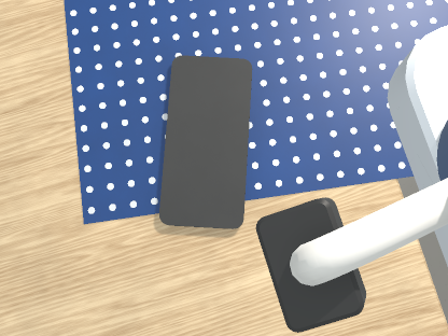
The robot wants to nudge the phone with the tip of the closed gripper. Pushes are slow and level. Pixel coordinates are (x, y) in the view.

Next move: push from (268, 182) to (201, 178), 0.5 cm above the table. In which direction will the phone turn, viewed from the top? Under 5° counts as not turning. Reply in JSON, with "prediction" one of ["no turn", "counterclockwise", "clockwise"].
{"prediction": "clockwise"}
